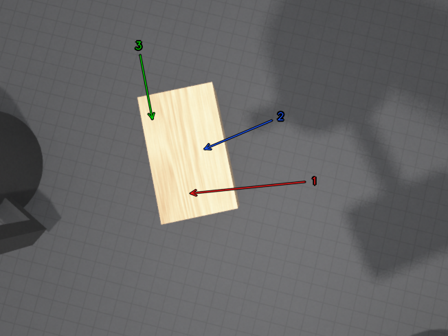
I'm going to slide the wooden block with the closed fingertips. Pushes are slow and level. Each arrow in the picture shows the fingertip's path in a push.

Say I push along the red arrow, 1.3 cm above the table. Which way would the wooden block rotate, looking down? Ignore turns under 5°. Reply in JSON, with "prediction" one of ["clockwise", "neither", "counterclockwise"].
{"prediction": "clockwise"}
